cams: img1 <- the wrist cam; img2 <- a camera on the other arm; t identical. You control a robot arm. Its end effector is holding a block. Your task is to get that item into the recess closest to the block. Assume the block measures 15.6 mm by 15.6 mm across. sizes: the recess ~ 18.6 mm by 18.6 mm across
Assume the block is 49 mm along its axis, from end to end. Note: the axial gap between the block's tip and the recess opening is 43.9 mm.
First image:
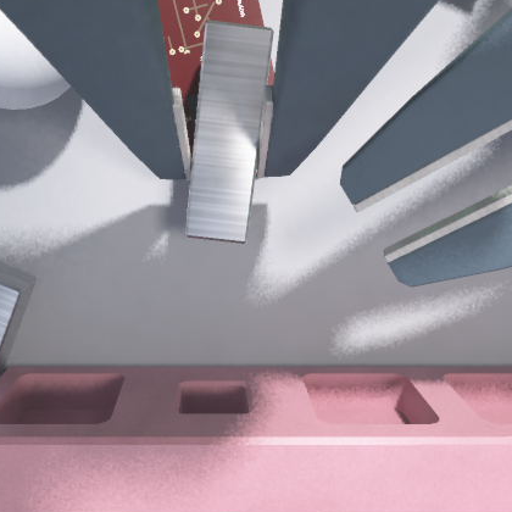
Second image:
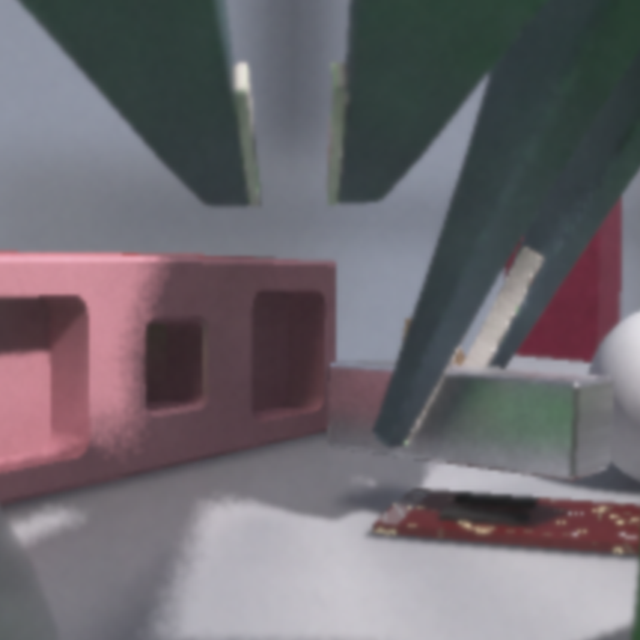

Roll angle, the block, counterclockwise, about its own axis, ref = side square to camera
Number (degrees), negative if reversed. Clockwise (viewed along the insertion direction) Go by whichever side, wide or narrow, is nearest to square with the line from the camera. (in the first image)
0.4
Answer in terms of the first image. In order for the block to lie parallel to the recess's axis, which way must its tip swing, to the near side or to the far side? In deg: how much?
near side, 0.4°
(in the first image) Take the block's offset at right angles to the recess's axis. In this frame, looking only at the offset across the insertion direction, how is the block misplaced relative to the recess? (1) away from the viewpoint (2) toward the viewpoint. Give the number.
1
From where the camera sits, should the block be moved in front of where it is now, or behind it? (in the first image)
in front
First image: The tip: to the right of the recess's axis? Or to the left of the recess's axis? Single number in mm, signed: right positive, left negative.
0
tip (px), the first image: (216, 235)
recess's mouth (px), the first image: (213, 396)
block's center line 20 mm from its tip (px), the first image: (225, 157)
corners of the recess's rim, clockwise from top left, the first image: (181, 382), (245, 382), (249, 412), (178, 412)
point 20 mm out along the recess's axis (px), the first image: (214, 327)
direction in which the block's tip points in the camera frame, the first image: [-0.11, 0.95, 0.29]
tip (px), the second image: (352, 402)
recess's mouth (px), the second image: (178, 365)
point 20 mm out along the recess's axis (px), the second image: (252, 370)
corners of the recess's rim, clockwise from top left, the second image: (148, 323), (205, 320), (205, 403), (149, 412)
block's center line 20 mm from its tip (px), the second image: (442, 411)
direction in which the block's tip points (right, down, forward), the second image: [-0.75, -0.09, 0.65]
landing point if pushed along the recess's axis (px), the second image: (176, 385)
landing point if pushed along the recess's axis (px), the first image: (215, 389)
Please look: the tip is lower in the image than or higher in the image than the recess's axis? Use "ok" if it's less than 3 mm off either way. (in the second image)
lower
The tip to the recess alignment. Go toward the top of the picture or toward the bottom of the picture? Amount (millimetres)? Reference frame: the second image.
up, 4 mm
